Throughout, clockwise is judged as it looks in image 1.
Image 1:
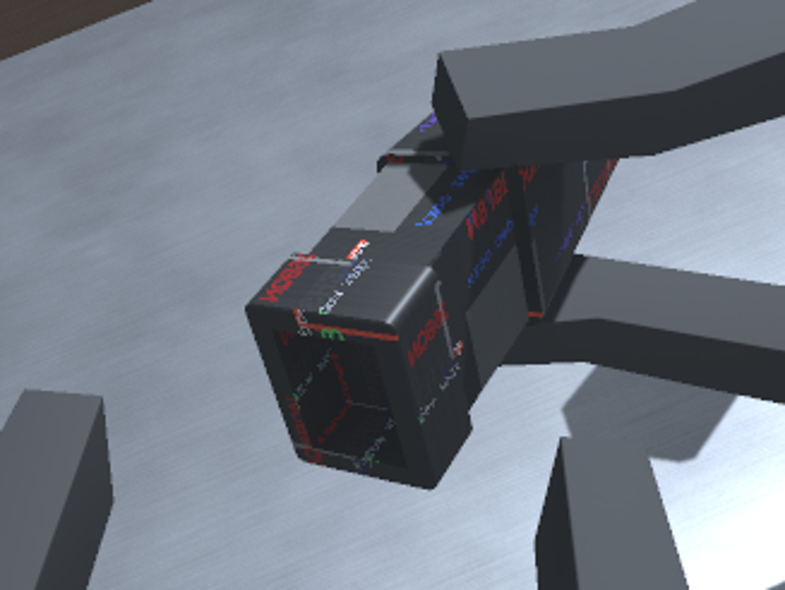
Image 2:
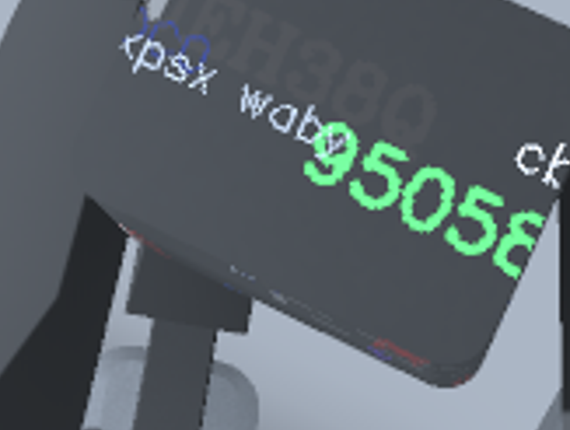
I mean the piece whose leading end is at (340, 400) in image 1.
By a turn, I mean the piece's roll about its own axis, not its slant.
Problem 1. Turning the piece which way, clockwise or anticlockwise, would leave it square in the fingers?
Clockwise

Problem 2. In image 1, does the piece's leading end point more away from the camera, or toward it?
Toward

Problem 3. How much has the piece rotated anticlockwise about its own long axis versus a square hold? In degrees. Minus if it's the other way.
20
